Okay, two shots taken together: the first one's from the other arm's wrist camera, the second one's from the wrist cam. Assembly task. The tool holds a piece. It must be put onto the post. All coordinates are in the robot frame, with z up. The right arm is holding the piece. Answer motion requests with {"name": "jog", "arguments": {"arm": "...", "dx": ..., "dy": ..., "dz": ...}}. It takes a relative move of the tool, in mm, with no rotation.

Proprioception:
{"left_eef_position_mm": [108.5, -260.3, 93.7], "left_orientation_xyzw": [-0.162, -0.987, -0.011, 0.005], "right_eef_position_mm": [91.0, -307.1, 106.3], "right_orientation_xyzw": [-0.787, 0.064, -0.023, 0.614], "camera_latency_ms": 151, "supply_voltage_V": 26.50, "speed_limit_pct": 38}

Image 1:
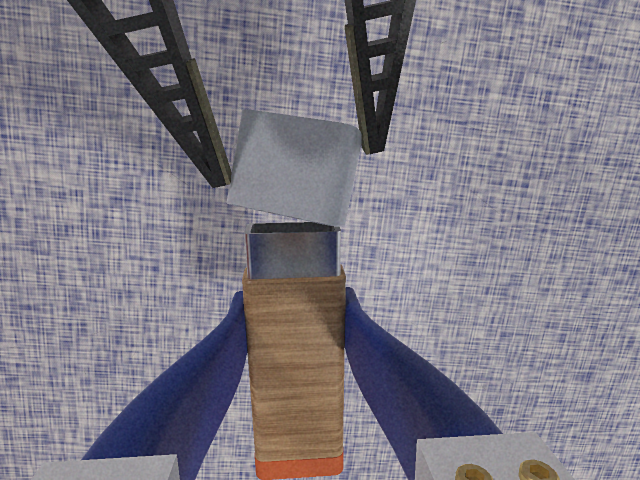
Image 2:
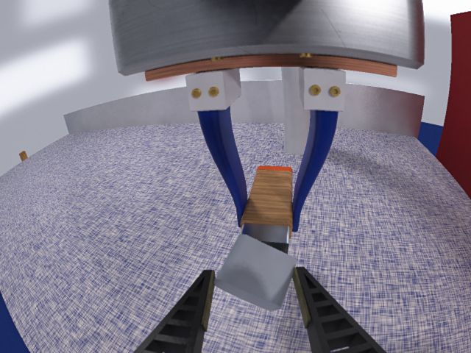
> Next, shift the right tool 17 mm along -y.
{"name": "jog", "arguments": {"arm": "right", "dx": 0.0, "dy": -17.0, "dz": 0.0}}
